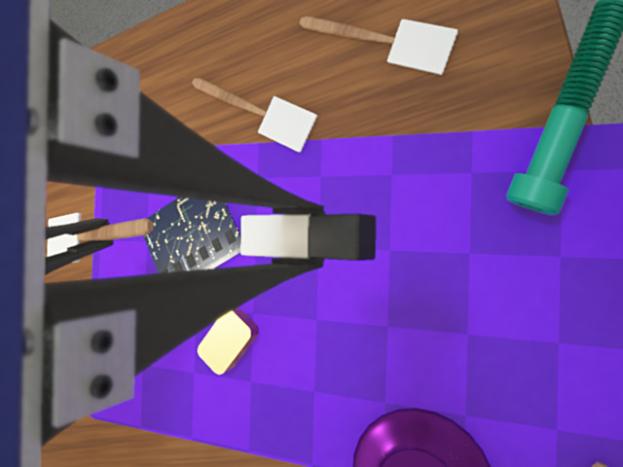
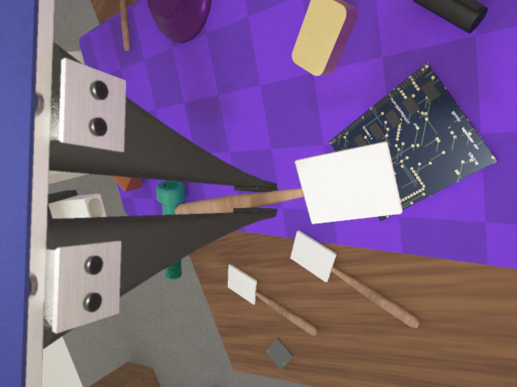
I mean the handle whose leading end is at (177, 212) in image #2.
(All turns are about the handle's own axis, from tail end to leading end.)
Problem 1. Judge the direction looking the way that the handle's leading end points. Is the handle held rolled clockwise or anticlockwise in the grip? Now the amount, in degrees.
Anticlockwise, 20°
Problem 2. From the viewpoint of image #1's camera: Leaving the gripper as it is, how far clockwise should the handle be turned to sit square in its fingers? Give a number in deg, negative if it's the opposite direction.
-20
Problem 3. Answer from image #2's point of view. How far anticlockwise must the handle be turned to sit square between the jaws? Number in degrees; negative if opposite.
-20
